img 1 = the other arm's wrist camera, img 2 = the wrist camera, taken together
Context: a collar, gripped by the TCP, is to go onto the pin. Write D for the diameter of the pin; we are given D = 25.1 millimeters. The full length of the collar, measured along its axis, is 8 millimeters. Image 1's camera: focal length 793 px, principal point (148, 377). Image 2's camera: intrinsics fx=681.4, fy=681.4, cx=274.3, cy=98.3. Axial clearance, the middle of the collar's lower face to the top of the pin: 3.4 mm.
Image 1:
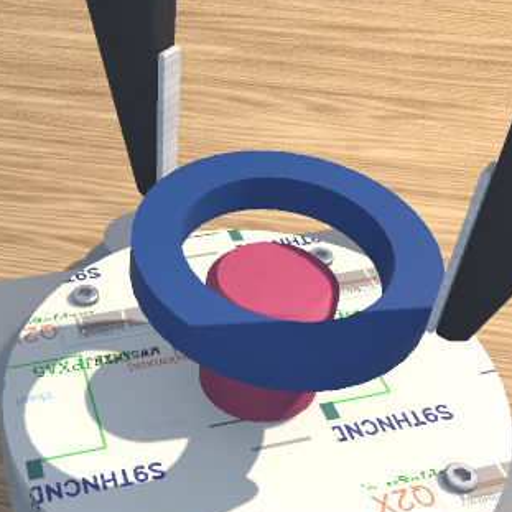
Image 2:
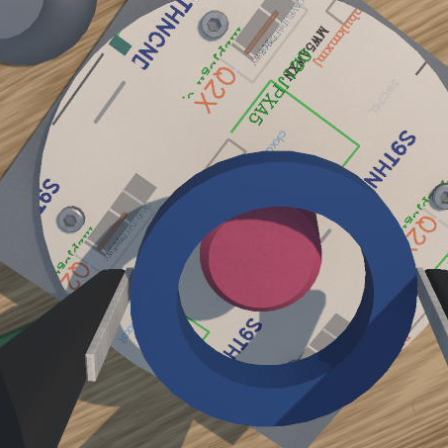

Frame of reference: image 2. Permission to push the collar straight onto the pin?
No. Tilt the collar's tail end 5° left, pivoting on its leading end. Then push it straight on.
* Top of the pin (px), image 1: (273, 276)
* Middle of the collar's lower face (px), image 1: (278, 275)
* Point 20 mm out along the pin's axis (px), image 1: (287, 184)
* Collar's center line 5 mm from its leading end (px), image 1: (284, 254)
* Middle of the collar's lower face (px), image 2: (272, 281)
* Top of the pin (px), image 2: (260, 259)
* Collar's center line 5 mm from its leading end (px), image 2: (275, 293)
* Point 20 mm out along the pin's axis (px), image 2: (258, 310)
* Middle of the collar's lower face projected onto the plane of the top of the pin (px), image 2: (273, 273)
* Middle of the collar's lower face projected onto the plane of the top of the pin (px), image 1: (276, 289)
